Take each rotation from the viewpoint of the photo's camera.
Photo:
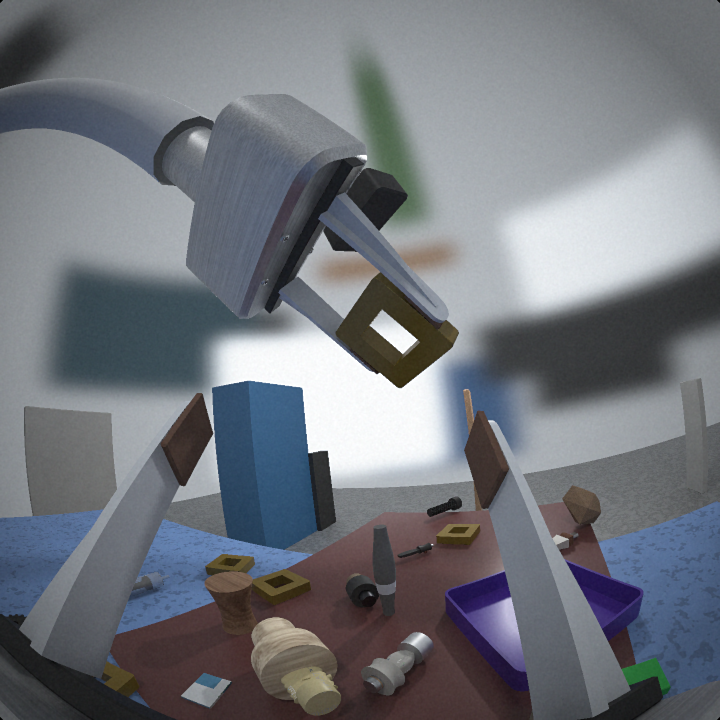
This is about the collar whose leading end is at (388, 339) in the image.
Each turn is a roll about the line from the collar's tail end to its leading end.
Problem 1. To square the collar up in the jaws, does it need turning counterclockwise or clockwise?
clockwise
